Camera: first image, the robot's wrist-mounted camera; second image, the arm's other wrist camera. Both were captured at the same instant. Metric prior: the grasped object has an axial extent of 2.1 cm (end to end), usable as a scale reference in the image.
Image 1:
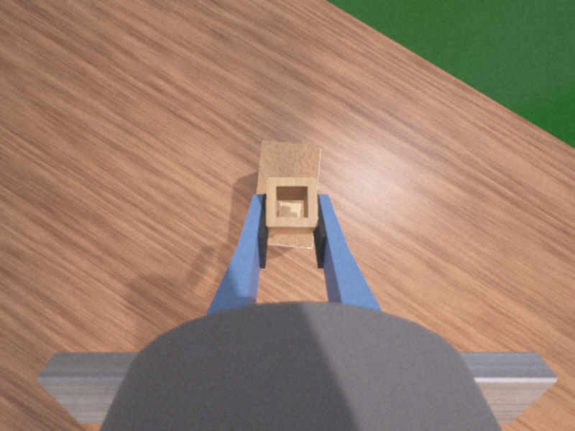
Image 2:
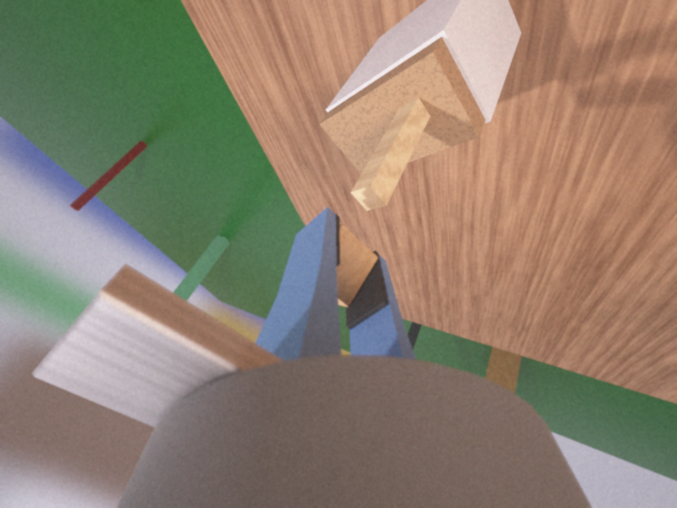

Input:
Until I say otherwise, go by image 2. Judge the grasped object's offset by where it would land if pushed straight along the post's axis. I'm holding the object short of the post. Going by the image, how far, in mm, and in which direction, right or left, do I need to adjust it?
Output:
0.7 mm, left

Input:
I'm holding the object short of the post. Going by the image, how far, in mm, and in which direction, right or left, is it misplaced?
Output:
0.7 mm, right

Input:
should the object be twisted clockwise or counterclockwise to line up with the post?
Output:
clockwise

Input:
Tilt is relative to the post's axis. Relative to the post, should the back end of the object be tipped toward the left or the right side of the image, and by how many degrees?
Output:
Toward the right side, 5.1 degrees

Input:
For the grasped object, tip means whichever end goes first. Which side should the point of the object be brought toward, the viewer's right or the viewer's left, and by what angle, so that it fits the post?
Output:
The viewer's left, 5.1°

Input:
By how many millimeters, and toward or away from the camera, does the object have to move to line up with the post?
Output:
1.1 mm away from the camera.

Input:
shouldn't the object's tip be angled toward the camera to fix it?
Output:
no

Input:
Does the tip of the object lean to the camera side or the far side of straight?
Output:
It leans to the camera side, by 8.0°.

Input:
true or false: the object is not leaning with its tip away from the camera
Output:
true
